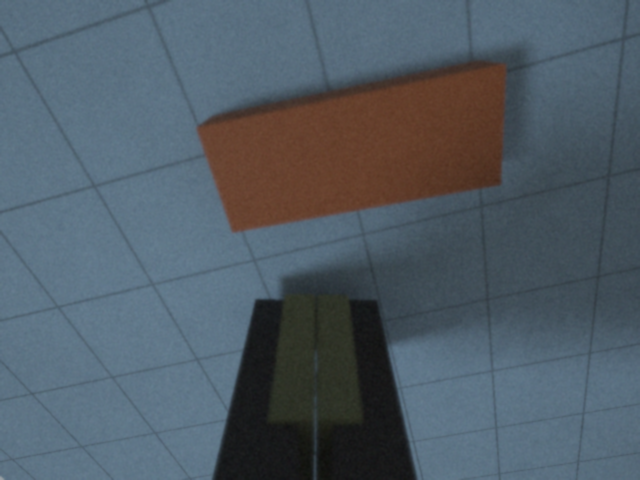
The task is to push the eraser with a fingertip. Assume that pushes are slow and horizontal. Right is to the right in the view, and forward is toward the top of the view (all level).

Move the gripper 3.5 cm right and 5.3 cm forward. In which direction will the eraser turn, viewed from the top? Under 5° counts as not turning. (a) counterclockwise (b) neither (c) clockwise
a
